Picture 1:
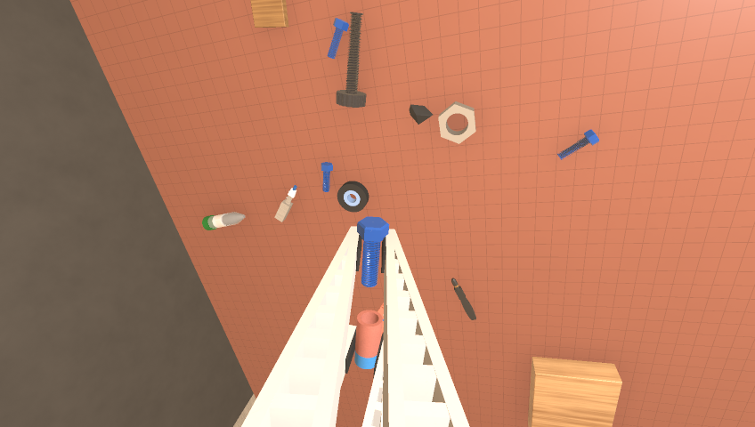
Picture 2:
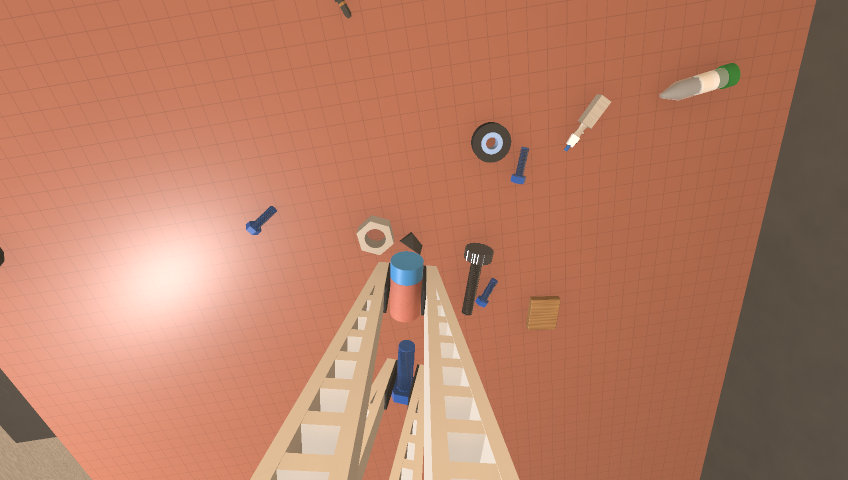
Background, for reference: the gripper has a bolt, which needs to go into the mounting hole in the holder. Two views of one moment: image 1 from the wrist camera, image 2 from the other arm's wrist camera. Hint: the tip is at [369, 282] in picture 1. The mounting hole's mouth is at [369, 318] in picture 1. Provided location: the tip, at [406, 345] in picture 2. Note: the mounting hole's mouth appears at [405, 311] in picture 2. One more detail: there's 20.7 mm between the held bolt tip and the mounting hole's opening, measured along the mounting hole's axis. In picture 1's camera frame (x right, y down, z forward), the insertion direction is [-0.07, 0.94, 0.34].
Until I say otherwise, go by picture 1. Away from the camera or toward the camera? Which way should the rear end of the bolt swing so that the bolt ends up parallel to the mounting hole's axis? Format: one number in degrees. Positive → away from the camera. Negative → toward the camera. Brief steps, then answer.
Tip at [369, 282]
30 mm back along its center line: [373, 228]
If it were straight, that would be at [373, 226]
The difference has a component of 1.7 px toward the camera
At about 0.86 px/mm, that's 1.7 / 0.86 = 2.0 mm
Its rear end leans asin(2.0 / 30) = 4° that way, so its tip points away from the camera
So: 4
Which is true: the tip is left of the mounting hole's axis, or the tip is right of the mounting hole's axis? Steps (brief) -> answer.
Tip at [369, 282], mounting hole at [369, 318]
Gap along the axis ≈ 20.7 mm
Pushed straight in, it lands at [366, 317]
Its miss has a component of 3.1 px left
Scale that way ≈ 1.97 px/mm
Offset = 3.1 / 1.97 = 1.6 mm
So: Left
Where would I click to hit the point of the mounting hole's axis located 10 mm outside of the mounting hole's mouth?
[371, 301]
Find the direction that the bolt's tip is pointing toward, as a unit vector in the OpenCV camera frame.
[-0.07, 0.91, 0.41]
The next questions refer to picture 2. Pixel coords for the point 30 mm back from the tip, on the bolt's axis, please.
[403, 390]
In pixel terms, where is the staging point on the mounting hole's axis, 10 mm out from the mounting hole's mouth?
[404, 328]
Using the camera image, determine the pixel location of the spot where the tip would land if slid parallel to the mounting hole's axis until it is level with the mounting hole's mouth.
[408, 312]
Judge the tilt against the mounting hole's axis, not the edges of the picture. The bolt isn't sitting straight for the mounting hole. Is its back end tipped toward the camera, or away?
Toward
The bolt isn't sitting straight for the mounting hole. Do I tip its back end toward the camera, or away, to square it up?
Away
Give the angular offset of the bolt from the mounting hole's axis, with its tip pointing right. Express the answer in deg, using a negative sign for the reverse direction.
1
